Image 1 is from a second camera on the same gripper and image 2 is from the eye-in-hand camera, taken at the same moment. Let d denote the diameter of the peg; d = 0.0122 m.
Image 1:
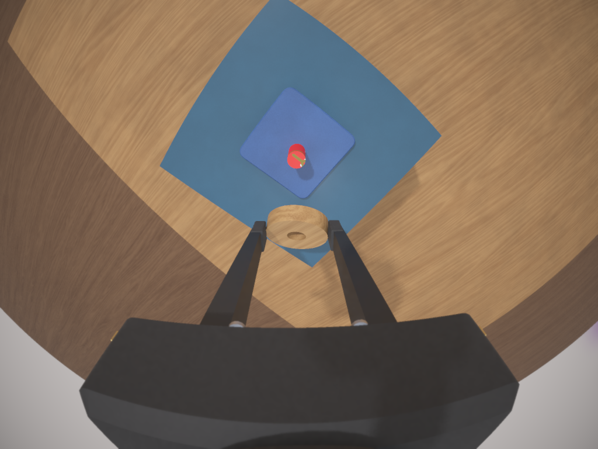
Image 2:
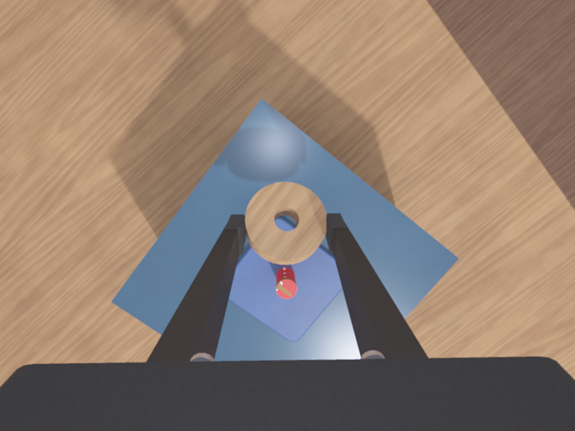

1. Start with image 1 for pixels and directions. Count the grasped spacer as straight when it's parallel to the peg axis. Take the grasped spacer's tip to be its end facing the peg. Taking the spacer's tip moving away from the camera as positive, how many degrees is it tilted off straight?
-31°

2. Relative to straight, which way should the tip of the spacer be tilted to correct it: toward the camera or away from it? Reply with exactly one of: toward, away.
away

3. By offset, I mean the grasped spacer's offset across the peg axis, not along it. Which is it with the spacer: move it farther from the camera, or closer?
Move it closer to the camera, 40.5 mm.

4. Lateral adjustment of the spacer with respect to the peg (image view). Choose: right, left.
Left

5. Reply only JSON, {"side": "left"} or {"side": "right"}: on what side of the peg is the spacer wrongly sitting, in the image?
{"side": "right"}
